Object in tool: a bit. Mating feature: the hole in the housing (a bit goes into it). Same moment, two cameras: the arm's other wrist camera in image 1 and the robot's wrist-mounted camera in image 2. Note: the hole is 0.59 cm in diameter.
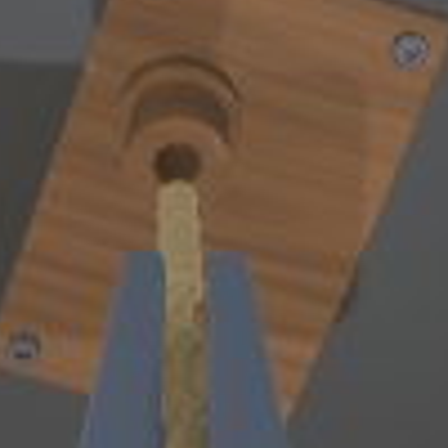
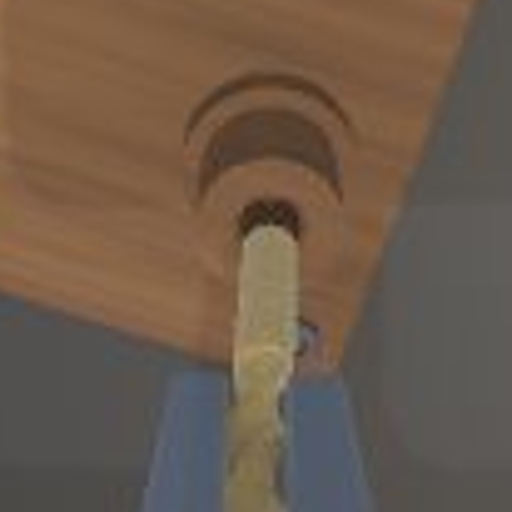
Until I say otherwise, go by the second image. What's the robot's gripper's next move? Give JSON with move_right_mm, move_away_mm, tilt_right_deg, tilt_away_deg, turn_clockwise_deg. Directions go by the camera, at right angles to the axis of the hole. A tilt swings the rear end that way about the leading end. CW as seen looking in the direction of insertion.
{"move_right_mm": 0.0, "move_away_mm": 1.1, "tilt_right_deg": 1, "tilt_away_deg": 0, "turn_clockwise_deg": 0}
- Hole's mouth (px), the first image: (177, 166)
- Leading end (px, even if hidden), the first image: (177, 196)
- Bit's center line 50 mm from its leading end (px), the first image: (186, 417)
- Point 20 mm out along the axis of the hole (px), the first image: (176, 232)
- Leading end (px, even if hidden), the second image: (270, 246)
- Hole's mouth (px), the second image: (270, 228)
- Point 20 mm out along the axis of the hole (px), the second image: (271, 317)
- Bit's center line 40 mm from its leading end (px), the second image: (258, 463)
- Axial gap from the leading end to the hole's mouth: 7.0 mm
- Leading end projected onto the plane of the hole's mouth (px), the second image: (269, 217)
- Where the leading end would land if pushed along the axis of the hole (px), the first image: (177, 174)
